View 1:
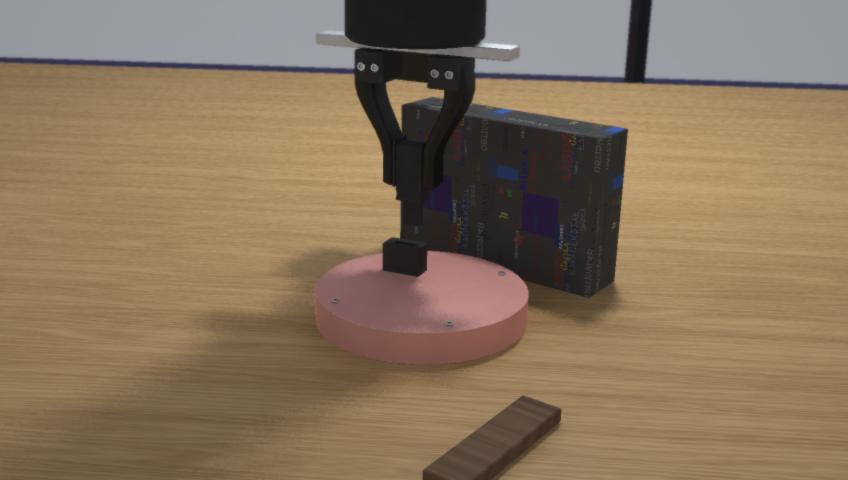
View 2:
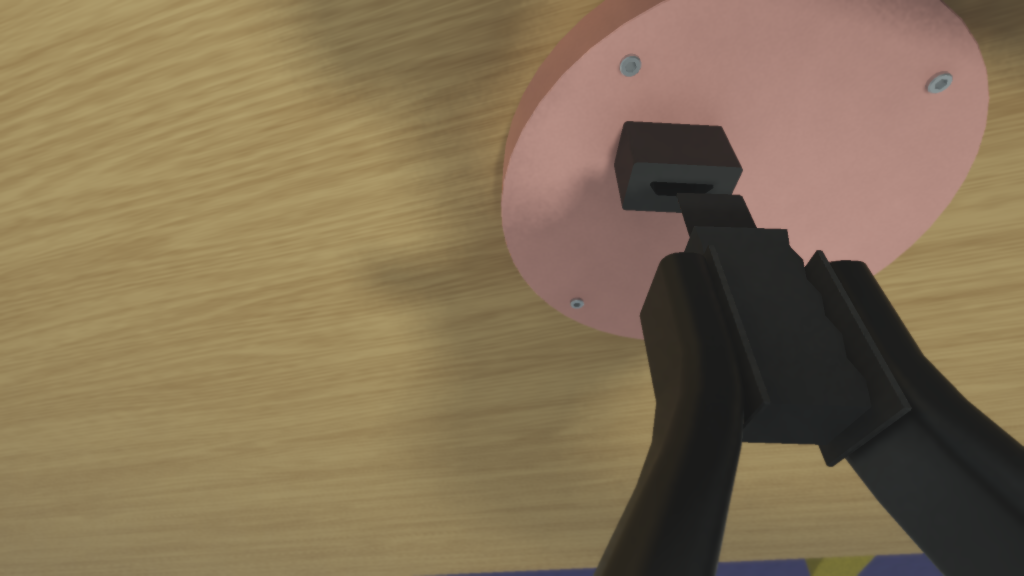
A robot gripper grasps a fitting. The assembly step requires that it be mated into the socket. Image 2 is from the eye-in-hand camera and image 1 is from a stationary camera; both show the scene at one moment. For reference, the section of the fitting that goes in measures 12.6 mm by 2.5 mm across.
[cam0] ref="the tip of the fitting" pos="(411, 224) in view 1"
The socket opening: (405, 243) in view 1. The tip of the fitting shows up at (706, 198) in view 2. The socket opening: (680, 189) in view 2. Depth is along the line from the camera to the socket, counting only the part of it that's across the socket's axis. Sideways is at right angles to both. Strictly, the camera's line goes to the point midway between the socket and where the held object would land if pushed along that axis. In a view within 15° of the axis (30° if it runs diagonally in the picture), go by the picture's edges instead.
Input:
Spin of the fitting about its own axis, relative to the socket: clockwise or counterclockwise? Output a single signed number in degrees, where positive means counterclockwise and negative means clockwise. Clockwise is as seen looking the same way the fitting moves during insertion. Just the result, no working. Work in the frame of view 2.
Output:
+1
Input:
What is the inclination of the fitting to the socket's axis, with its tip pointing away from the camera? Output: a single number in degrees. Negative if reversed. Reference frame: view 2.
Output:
0
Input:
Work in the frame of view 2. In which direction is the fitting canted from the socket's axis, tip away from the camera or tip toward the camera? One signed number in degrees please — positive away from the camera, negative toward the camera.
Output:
0
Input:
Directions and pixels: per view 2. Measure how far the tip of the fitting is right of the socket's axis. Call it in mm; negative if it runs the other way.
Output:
+4.1
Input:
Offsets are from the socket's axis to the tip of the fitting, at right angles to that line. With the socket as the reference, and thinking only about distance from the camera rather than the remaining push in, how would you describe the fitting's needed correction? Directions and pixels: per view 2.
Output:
Further from the camera
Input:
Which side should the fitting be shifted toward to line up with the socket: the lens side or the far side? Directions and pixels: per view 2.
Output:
the far side
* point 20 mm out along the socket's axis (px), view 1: (405, 209)
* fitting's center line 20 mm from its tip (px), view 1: (412, 190)
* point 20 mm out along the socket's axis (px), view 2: (702, 255)
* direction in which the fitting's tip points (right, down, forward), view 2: [0.02, -0.75, 0.66]
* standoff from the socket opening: 9.8 mm
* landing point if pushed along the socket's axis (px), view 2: (695, 168)
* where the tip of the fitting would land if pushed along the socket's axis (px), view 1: (411, 240)
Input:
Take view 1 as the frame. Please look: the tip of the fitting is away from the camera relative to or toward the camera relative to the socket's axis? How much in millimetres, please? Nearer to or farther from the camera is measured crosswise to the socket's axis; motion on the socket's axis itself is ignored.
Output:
4.3 mm away
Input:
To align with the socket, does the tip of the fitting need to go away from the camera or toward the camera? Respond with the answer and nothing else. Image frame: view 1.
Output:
toward
